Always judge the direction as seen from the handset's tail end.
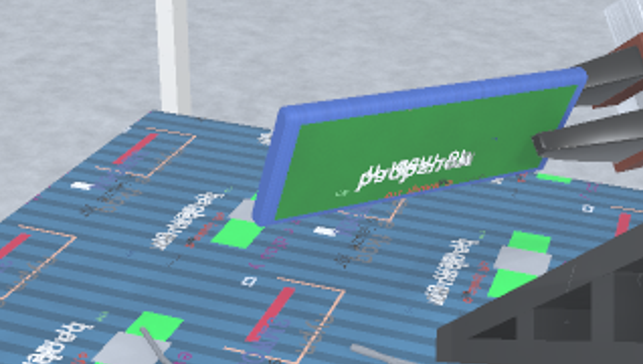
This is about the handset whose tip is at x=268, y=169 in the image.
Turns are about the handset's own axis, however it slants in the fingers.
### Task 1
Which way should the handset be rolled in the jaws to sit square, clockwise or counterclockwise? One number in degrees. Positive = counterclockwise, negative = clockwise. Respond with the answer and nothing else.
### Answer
31
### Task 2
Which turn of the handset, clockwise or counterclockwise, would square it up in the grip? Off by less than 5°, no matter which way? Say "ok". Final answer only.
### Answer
Counterclockwise
